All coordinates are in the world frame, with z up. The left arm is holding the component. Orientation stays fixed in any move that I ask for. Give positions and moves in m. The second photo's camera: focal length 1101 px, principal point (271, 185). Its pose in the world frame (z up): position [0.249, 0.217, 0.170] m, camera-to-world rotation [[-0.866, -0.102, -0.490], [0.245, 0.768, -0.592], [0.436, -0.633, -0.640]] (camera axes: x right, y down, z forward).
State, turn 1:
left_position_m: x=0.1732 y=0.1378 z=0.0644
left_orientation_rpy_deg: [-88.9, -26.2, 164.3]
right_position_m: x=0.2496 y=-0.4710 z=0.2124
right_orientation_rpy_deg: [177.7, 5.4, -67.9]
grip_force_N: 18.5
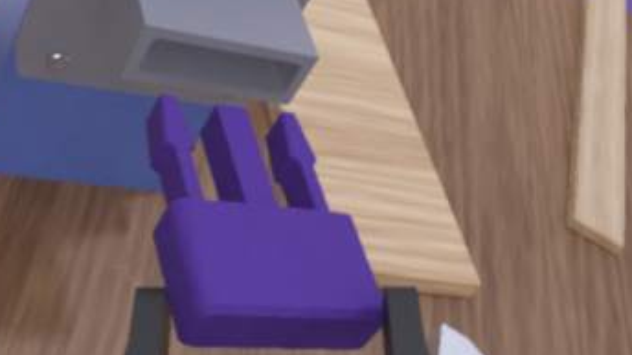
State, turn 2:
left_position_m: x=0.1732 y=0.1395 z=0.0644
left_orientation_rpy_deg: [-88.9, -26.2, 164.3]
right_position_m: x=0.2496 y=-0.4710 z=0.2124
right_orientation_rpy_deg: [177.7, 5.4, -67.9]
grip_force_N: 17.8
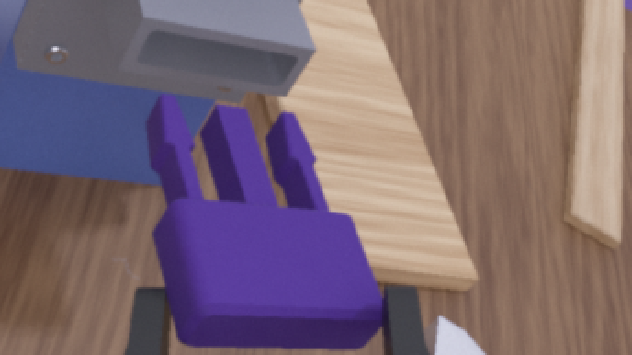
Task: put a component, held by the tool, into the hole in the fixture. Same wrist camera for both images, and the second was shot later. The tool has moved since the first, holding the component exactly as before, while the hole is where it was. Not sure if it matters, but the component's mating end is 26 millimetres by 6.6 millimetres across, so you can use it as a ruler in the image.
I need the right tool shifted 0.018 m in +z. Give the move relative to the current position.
x=0.0000 y=0.0000 z=0.0180
